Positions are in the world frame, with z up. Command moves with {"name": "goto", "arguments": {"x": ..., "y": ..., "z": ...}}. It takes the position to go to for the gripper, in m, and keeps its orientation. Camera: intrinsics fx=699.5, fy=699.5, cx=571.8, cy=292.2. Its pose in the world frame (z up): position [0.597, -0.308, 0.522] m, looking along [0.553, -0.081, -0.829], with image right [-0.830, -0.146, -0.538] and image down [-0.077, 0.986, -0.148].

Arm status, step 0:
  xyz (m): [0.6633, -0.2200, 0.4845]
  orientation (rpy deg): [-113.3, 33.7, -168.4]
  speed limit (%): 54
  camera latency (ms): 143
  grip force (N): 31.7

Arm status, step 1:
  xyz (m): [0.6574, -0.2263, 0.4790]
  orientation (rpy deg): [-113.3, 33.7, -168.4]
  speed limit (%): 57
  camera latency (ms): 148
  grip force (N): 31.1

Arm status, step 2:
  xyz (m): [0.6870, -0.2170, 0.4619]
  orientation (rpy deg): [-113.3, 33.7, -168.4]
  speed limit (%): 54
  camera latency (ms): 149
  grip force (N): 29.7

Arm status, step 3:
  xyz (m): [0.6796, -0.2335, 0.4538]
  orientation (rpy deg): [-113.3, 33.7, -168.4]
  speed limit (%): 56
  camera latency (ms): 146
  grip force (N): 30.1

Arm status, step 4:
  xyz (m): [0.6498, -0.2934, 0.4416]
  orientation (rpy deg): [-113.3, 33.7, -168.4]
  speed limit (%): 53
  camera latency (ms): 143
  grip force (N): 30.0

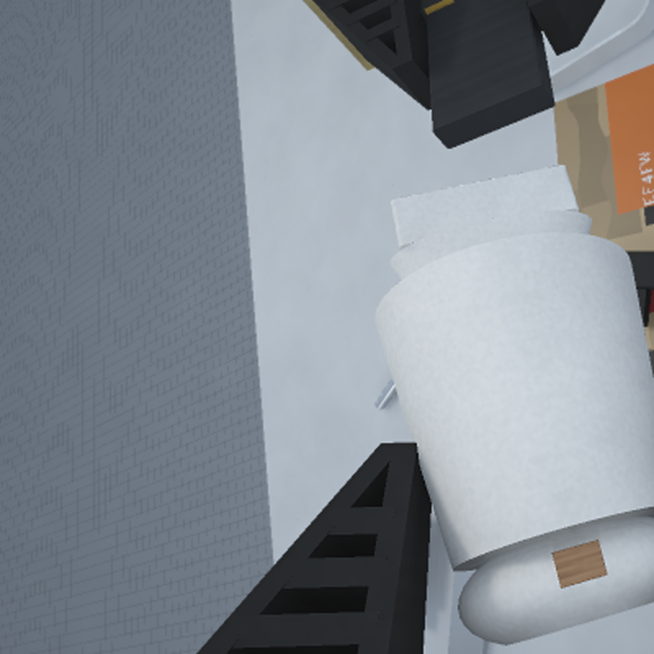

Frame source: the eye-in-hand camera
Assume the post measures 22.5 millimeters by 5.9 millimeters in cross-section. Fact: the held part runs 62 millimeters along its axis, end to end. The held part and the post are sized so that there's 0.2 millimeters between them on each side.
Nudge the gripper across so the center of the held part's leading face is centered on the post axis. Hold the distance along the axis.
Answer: {"name": "goto", "arguments": {"x": 0.6501, "y": -0.2916, "z": 0.4347}}
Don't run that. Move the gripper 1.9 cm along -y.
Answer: {"name": "goto", "arguments": {"x": 0.6498, "y": -0.3124, "z": 0.4416}}
